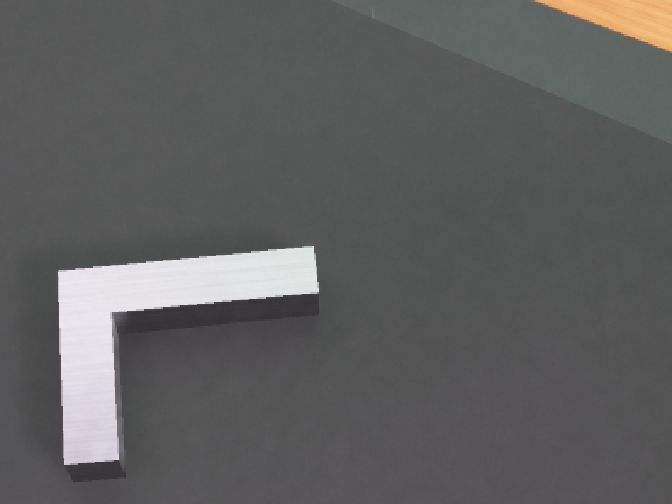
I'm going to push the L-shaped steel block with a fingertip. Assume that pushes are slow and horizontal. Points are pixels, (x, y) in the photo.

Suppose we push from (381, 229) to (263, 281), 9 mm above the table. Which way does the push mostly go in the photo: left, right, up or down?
left

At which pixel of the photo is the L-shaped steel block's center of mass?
(154, 331)

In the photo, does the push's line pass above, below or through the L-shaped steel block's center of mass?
Through it

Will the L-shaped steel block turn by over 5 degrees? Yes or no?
No
